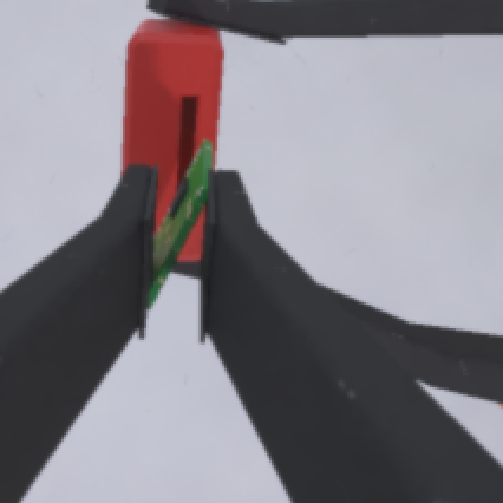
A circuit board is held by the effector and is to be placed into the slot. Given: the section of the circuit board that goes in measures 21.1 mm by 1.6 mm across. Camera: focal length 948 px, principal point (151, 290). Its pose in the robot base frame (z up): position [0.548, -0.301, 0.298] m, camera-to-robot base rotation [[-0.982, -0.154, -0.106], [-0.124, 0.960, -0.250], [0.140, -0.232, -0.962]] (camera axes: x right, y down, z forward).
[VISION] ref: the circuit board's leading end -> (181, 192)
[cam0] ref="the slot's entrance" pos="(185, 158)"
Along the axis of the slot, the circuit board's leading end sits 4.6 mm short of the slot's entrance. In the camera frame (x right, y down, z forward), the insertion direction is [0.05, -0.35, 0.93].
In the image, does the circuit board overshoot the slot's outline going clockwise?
Yes.
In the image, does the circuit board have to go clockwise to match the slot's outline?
No.
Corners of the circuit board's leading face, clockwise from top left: (203, 138), (211, 142), (160, 243), (152, 240)
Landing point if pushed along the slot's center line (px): (182, 185)
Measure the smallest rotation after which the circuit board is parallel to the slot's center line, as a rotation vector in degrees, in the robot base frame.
[1, 0, 0]
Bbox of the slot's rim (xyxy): [174, 96, 197, 217]
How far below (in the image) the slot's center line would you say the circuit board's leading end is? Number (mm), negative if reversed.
+5.1
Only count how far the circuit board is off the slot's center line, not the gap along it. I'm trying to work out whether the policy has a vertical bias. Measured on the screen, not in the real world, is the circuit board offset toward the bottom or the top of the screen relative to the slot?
Bottom
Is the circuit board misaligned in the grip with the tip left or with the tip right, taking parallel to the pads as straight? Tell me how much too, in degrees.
Right, 1°
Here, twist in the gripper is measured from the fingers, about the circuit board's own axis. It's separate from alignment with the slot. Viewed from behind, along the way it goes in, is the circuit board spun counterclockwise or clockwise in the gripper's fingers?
clockwise
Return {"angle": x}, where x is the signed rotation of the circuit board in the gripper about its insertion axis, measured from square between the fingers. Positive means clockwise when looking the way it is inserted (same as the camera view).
{"angle": 22}
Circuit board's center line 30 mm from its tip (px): (176, 245)
